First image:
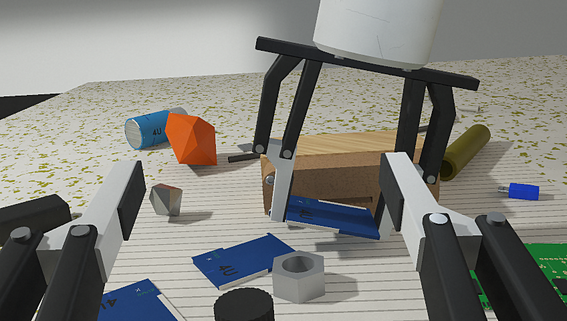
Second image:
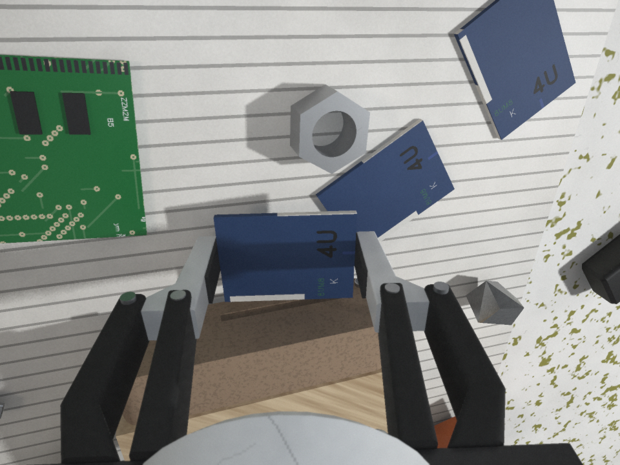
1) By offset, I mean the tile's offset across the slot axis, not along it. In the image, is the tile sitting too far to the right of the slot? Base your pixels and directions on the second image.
Yes

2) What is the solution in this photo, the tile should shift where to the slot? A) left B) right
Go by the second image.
A

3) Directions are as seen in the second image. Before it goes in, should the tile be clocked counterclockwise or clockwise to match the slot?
counterclockwise

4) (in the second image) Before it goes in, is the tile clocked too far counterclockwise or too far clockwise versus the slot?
clockwise
